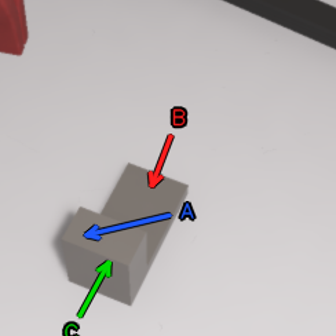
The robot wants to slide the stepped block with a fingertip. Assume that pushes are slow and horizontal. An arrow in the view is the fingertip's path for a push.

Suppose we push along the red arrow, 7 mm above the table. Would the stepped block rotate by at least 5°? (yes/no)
no
